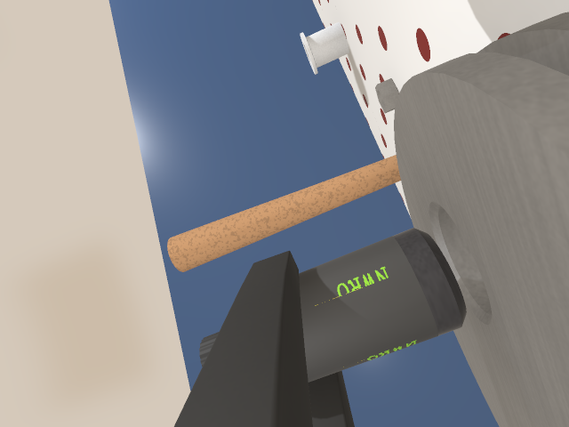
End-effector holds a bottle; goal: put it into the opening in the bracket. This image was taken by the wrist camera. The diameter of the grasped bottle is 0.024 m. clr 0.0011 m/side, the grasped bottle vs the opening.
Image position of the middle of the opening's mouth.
[456, 261]

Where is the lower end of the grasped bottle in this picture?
[443, 272]

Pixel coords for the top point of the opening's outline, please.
[433, 209]

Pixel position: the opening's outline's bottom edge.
[482, 317]

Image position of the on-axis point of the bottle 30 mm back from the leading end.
[321, 319]

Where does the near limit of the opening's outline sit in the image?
[470, 255]

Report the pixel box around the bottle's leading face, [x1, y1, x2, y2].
[423, 232, 466, 315]

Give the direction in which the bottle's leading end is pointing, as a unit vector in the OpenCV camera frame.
[0.91, -0.39, -0.14]

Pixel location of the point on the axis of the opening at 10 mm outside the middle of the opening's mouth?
[414, 275]

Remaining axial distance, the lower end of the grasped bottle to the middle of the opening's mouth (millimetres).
3.9 mm

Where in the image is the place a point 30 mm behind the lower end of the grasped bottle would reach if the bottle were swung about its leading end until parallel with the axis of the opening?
[320, 315]

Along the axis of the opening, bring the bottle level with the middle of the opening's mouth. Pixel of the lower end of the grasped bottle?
[460, 267]

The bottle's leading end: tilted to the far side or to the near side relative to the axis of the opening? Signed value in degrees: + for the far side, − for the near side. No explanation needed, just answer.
0

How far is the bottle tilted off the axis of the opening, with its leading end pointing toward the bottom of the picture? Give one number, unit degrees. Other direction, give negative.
-2

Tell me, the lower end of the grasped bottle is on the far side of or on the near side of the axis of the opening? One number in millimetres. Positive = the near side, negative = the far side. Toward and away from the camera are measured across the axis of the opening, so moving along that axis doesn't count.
+0.8

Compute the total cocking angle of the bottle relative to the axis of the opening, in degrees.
2°
